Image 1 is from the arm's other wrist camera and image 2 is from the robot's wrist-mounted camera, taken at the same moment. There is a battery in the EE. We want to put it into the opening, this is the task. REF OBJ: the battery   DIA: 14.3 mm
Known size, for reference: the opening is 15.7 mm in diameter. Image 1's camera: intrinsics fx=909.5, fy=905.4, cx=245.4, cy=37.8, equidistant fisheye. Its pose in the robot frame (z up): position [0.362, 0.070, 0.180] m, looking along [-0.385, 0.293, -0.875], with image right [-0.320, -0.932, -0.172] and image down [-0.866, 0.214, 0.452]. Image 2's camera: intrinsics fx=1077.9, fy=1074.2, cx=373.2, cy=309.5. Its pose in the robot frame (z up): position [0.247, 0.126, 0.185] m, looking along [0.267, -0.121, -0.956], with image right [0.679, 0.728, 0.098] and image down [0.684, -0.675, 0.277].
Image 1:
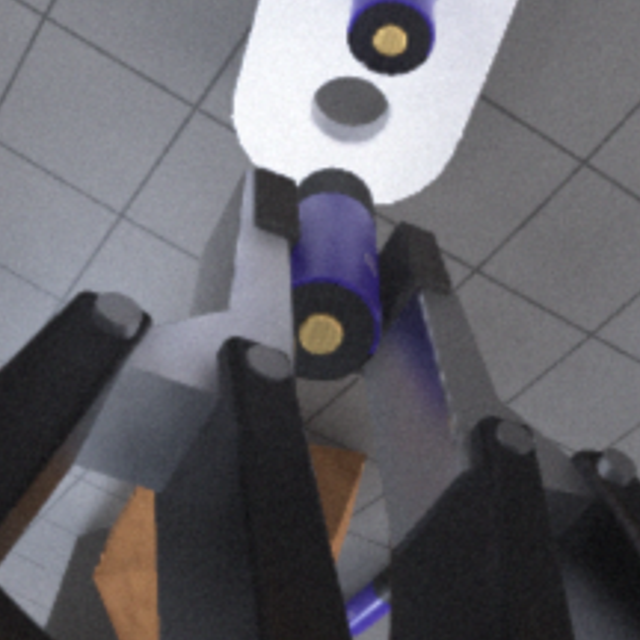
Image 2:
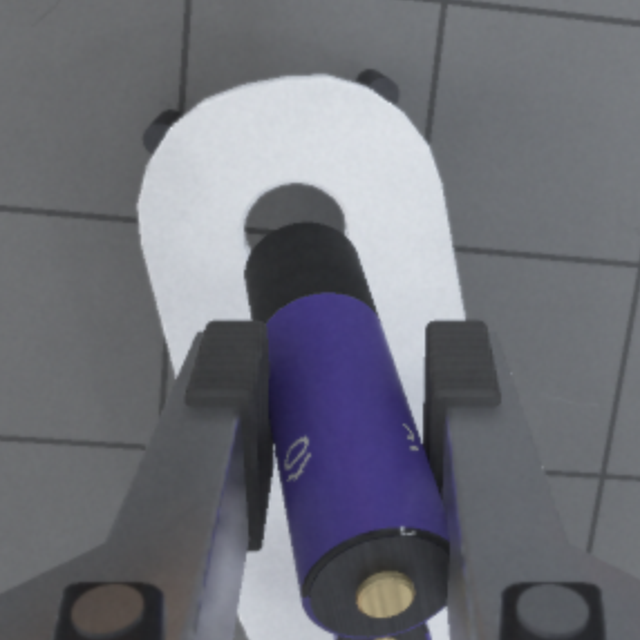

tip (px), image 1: [332, 206]
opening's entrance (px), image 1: [349, 112]
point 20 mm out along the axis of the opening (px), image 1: [341, 170]
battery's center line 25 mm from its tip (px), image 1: [327, 258]
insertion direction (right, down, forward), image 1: [0.17, -0.45, 0.88]
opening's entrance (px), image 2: [296, 235]
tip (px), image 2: [302, 270]
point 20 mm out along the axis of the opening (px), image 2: [300, 268]
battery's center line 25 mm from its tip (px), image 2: [335, 401]
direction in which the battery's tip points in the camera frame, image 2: [-0.19, -0.58, 0.79]
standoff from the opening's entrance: 28 mm
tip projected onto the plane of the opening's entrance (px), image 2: [295, 224]
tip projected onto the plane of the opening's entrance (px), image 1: [345, 119]
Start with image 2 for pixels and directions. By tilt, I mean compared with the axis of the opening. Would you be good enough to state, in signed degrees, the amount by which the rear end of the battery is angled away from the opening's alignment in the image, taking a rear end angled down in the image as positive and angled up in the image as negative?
+20°
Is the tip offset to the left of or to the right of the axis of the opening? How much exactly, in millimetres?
0 mm
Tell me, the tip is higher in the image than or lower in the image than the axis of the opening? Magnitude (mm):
2 mm higher
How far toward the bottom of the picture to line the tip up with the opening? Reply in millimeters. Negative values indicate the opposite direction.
2
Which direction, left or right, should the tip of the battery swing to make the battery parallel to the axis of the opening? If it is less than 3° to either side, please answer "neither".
right
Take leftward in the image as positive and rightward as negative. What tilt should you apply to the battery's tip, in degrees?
-6°
